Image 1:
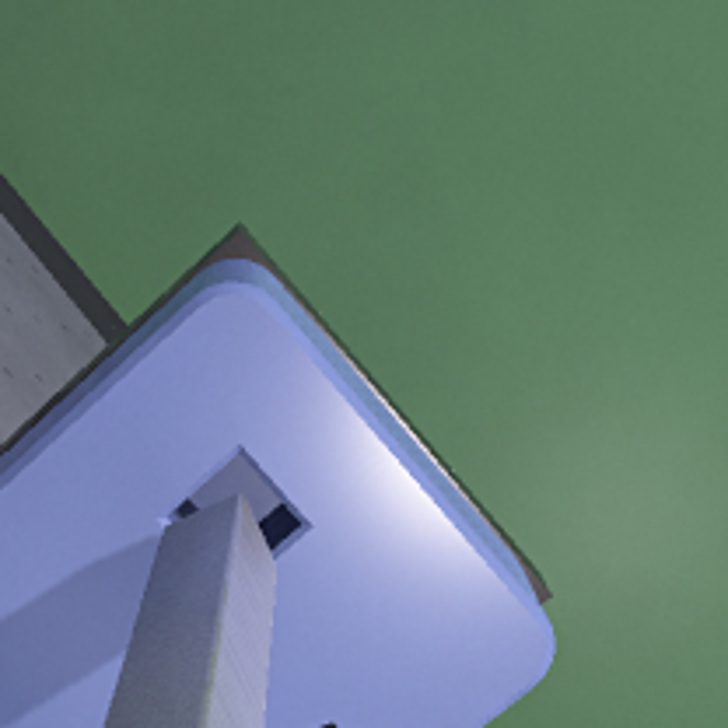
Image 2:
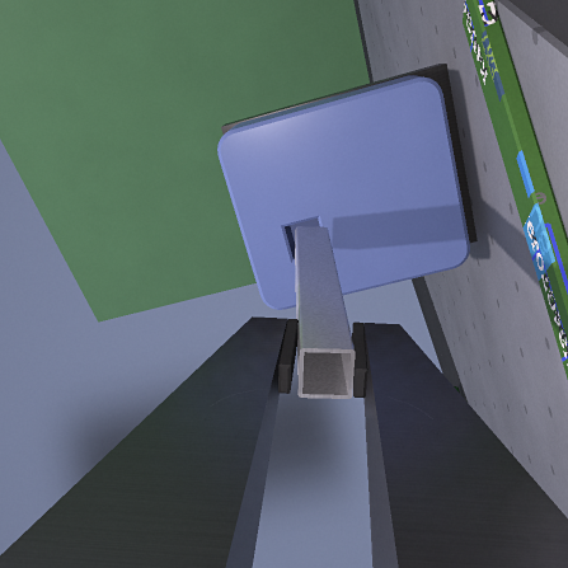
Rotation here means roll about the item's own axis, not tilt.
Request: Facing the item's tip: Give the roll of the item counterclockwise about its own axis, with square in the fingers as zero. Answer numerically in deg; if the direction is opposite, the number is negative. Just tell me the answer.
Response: 0
